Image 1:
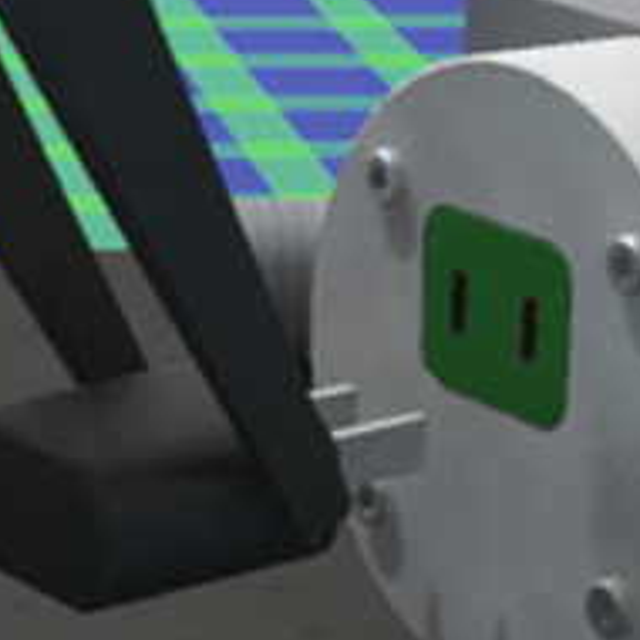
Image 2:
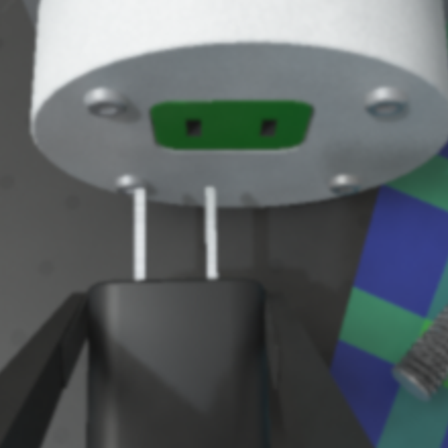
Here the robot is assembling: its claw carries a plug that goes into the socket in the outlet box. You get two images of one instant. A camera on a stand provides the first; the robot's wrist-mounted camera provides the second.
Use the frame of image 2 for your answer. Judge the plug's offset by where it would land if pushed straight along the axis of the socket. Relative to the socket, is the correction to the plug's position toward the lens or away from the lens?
Toward the lens
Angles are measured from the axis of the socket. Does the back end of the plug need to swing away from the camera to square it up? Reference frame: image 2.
No
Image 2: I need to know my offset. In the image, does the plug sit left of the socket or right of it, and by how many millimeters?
Left of it, 10 mm
